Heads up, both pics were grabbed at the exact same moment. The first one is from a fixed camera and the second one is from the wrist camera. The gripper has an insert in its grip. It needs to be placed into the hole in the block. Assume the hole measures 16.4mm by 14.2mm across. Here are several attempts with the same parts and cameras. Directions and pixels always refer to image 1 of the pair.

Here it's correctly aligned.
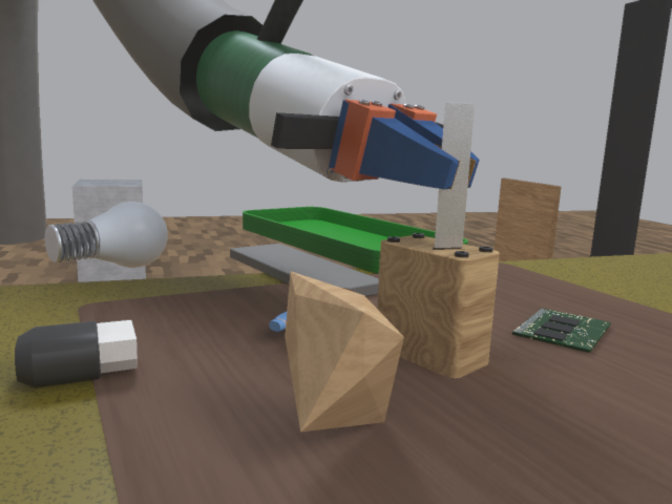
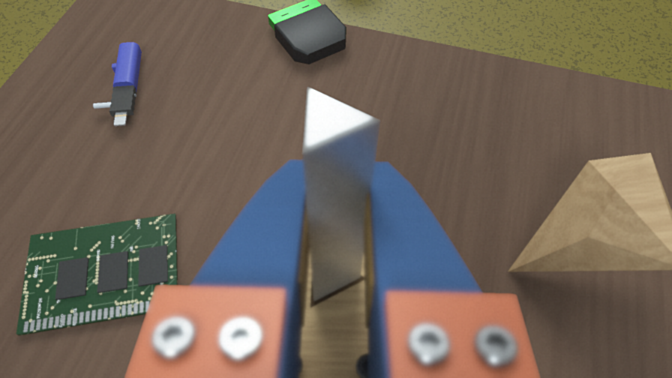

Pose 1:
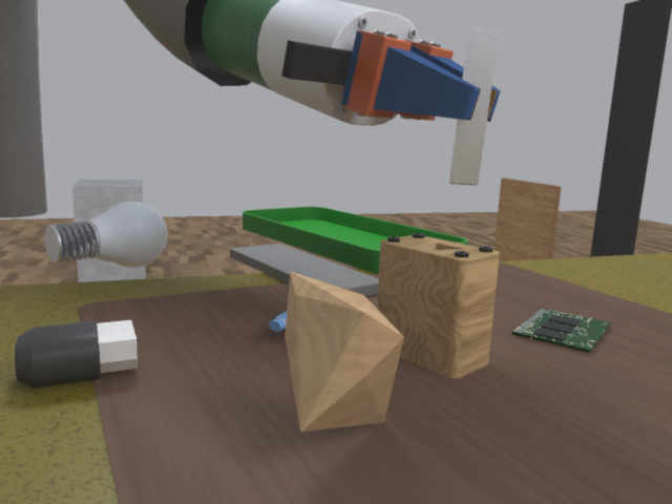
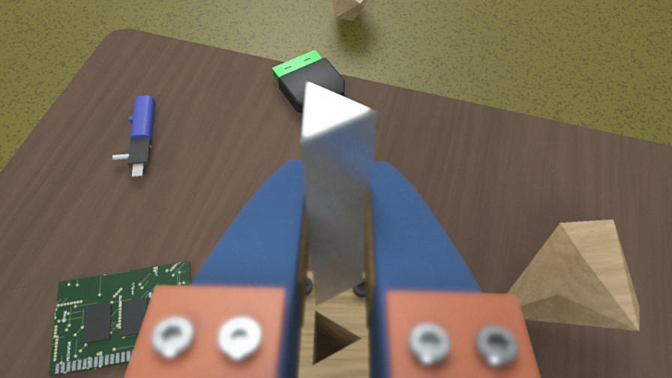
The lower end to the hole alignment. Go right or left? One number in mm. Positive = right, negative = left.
-4.1
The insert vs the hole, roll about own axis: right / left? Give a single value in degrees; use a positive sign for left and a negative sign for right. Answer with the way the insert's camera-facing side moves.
0
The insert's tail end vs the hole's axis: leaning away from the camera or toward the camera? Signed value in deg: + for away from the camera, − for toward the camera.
-1
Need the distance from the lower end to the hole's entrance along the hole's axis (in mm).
28.9 mm
